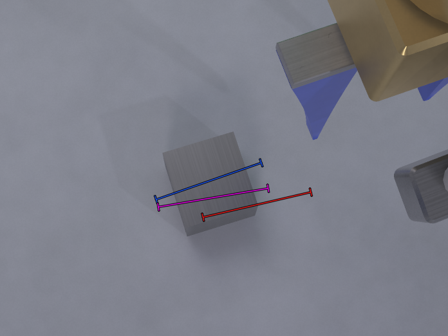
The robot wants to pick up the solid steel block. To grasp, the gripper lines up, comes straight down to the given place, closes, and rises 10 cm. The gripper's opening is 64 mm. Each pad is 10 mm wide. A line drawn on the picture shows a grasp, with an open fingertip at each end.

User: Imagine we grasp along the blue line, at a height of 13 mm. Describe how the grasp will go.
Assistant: It's held firmly, and lifts cleanly.
